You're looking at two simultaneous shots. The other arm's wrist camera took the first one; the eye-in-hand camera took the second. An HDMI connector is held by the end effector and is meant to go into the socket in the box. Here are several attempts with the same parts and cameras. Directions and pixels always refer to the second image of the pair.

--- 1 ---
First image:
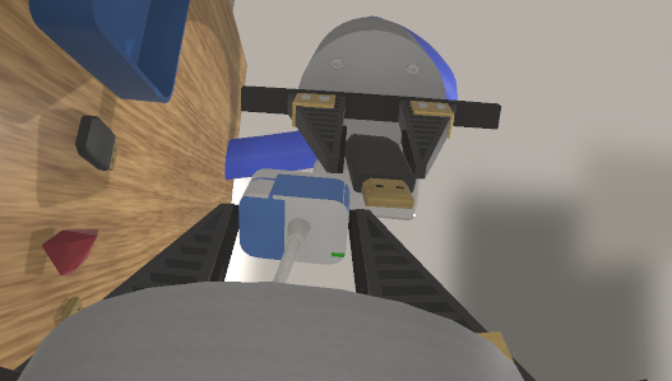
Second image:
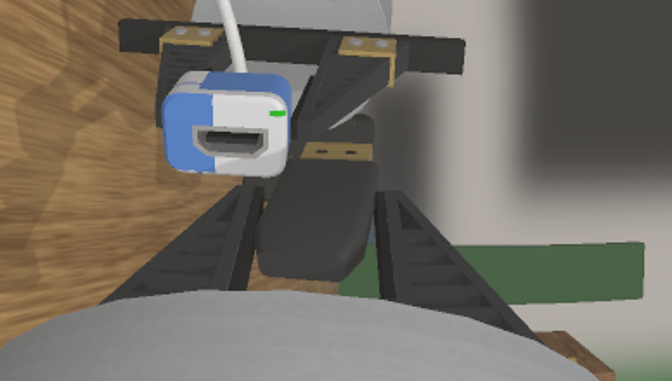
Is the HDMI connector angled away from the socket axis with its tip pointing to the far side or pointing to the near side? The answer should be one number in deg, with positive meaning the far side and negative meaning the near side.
-6

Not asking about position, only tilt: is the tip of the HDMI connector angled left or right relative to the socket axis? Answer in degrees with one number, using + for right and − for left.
+8

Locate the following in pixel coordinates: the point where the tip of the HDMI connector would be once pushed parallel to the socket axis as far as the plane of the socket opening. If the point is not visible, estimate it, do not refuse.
(340, 149)

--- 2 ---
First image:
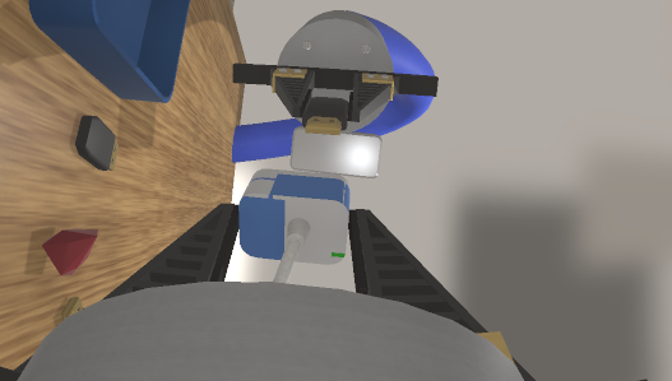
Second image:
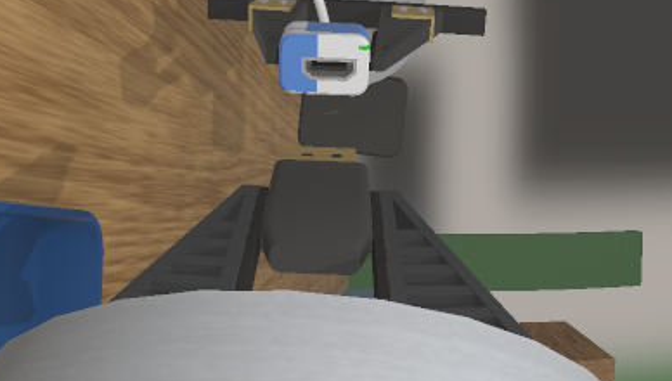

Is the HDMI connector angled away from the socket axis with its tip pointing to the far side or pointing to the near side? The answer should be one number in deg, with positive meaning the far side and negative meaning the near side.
0

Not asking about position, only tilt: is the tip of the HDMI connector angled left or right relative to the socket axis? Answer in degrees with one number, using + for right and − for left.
0

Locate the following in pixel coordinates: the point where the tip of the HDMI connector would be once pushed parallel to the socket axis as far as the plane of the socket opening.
(329, 69)

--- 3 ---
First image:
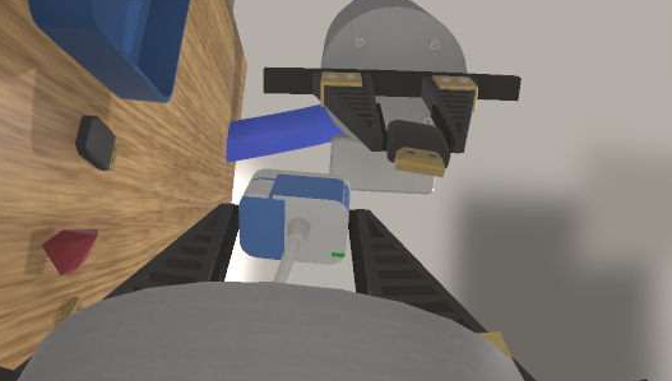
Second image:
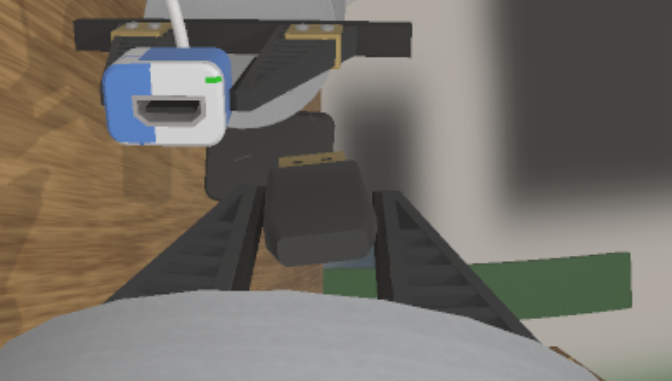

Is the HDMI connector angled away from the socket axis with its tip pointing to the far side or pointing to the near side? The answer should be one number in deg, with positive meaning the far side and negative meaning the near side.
+4

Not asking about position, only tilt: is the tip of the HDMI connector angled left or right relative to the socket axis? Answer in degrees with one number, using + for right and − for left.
-2

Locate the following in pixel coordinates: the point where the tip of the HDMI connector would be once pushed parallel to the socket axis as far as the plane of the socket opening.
(312, 155)

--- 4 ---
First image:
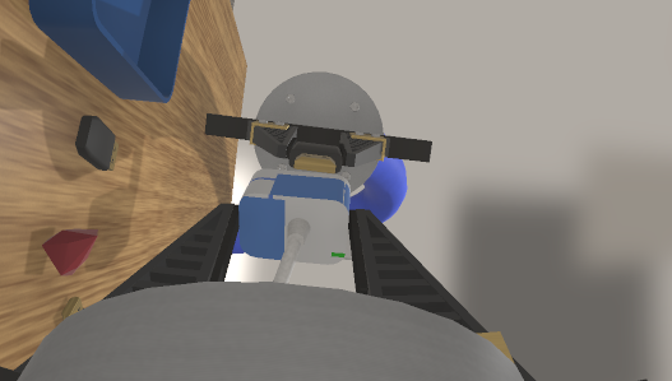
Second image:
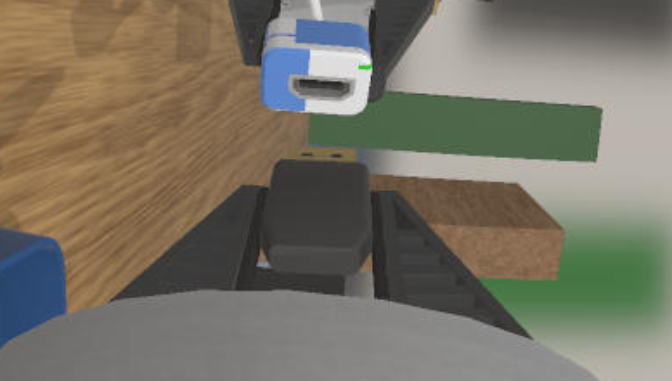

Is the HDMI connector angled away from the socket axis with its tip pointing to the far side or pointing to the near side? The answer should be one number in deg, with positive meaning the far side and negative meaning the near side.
+15

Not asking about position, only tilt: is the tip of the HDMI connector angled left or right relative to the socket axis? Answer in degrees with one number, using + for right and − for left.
+2

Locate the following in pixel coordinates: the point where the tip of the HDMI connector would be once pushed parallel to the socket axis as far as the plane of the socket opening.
(321, 82)

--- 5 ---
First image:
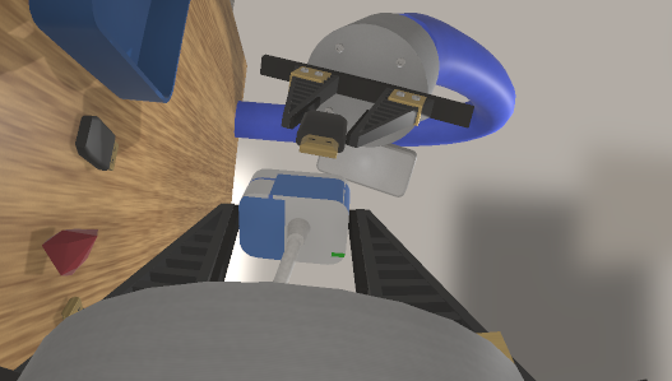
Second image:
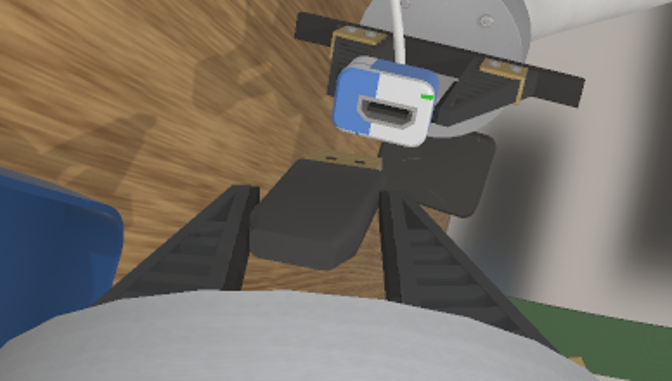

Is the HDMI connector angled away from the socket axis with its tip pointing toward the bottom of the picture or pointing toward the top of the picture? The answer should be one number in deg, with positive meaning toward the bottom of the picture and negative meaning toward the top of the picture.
0

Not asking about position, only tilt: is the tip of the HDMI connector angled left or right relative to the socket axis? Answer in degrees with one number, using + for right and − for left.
0

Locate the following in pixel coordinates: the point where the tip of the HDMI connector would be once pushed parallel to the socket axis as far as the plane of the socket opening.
(387, 106)
